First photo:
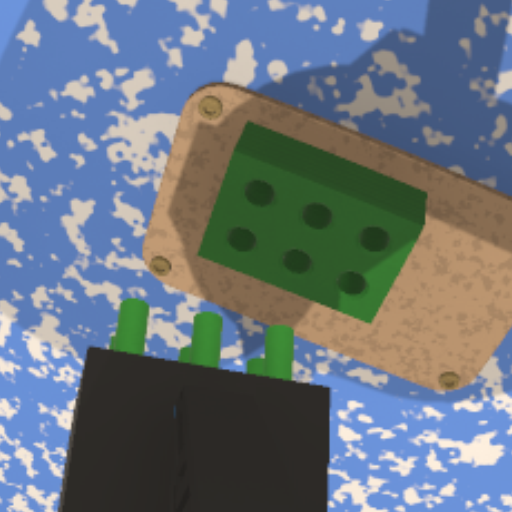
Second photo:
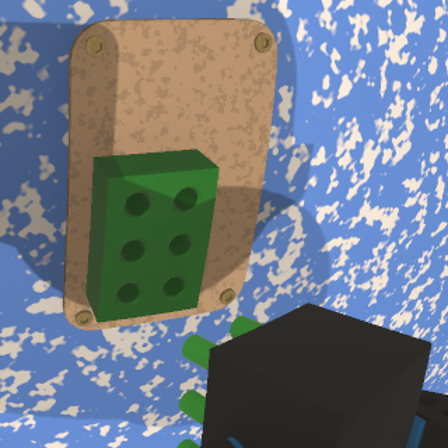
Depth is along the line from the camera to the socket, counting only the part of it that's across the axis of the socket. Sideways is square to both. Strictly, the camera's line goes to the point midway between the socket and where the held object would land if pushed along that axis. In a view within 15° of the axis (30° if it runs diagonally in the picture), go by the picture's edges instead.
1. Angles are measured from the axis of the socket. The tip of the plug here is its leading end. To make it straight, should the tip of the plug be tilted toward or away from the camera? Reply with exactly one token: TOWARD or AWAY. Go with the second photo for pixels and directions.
TOWARD
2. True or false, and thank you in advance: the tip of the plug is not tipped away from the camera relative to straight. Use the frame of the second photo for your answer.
False
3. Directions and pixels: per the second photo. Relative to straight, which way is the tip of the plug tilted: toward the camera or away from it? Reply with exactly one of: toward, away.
away
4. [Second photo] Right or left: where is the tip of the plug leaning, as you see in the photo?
left
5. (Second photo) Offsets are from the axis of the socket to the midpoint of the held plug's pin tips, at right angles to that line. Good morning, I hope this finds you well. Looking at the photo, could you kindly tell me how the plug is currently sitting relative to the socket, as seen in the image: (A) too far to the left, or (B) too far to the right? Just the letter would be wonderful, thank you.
A
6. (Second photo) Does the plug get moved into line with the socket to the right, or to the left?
right
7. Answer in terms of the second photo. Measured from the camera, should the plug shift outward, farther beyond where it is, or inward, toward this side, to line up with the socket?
Inward
